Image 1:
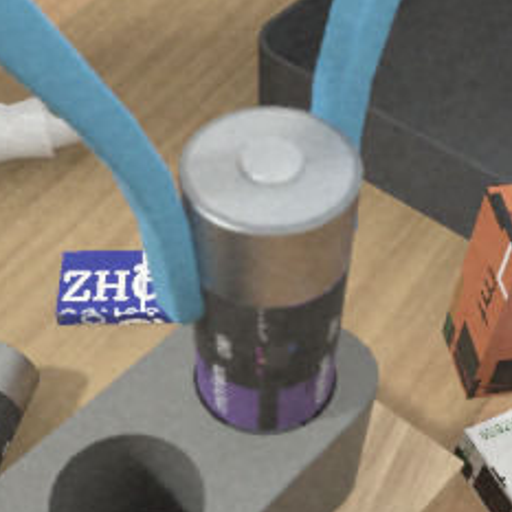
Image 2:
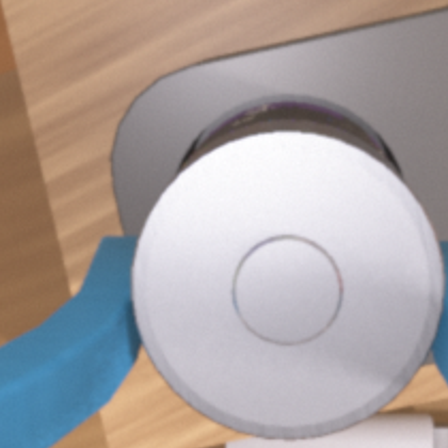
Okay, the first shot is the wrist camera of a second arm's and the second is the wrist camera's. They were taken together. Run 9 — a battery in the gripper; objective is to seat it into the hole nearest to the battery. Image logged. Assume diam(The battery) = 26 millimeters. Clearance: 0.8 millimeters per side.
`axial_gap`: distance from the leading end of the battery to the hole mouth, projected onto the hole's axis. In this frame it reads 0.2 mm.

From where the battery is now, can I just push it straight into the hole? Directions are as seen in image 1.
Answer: Yes. It's lined up and straight, so guide it straight in.
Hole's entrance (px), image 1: (265, 374)
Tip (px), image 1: (265, 374)
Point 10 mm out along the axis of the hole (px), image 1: (265, 342)
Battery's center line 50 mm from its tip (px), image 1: (270, 165)
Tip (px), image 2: (288, 215)
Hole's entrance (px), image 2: (288, 215)
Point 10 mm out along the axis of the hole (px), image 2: (288, 226)
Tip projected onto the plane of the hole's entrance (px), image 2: (288, 215)
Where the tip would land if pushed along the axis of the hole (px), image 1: (265, 374)
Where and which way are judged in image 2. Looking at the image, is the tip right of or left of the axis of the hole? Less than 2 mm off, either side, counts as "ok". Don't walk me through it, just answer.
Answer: ok
